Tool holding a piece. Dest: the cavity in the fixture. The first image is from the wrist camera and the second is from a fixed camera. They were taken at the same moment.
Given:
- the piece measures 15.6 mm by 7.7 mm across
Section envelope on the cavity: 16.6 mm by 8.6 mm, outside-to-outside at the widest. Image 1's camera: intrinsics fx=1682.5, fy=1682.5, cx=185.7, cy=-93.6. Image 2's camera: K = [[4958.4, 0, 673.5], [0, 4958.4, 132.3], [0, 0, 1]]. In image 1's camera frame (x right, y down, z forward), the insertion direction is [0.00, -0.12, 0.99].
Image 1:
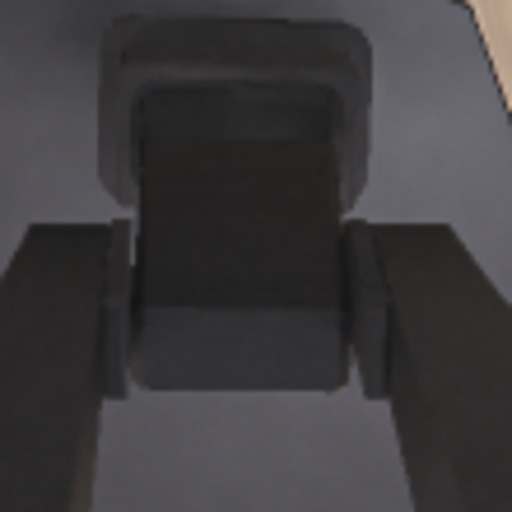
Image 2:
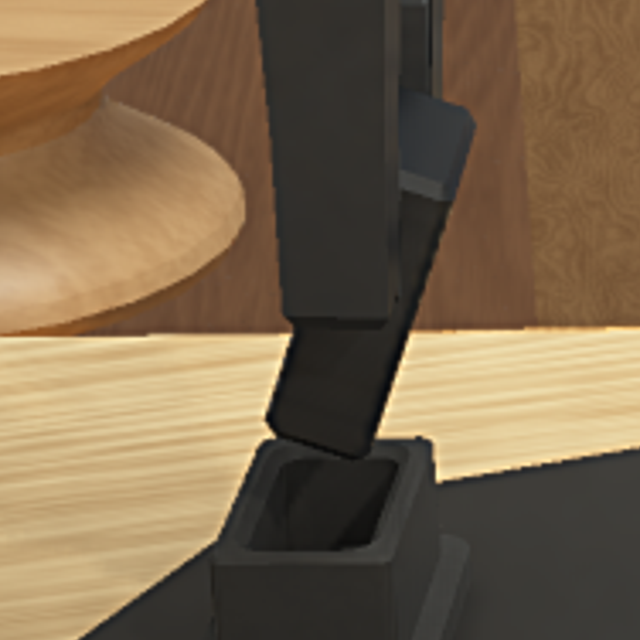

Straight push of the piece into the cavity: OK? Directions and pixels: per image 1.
No. Tilt the piece's back end 4° right and 21° to the near side, pivoting on its leading end. Move the piece 0.8 mm to the near side. Then push it straight in.
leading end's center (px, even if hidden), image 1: (239, 170)
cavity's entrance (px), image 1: (237, 139)
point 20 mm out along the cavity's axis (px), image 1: (245, 209)
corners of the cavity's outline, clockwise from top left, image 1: (142, 86), (336, 93), (331, 191), (139, 185)
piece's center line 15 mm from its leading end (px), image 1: (240, 294)
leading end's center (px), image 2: (327, 405)
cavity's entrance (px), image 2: (323, 495)
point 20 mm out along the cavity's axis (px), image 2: (300, 229)
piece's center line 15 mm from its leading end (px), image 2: (388, 218)
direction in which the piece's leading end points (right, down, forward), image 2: [-0.31, 0.88, 0.37]
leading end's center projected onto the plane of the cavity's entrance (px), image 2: (334, 495)
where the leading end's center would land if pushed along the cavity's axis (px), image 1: (236, 148)
